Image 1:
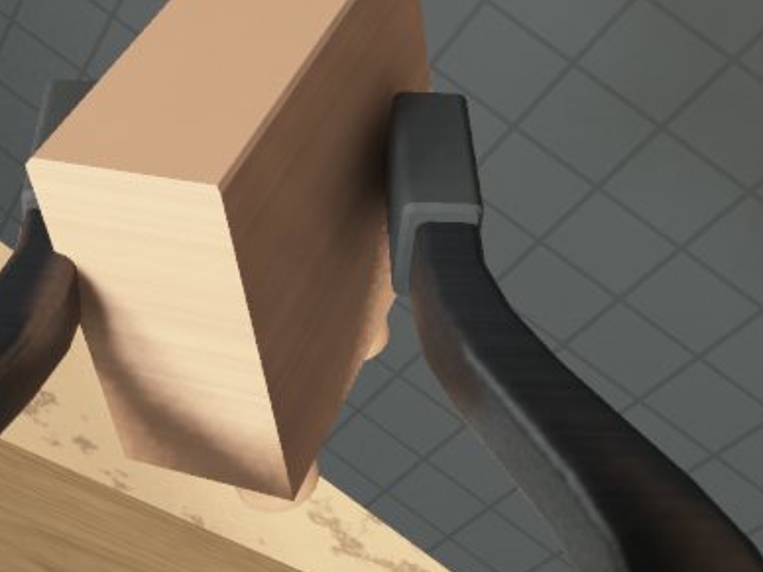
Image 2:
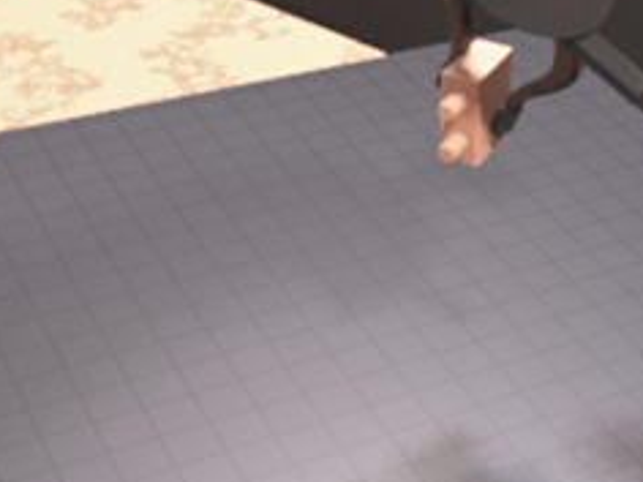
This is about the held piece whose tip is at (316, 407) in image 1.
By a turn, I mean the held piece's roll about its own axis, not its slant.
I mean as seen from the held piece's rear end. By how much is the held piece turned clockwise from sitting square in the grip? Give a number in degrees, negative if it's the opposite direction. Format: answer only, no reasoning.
+23
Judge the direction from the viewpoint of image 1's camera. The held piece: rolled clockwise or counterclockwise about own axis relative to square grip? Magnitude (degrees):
23° clockwise
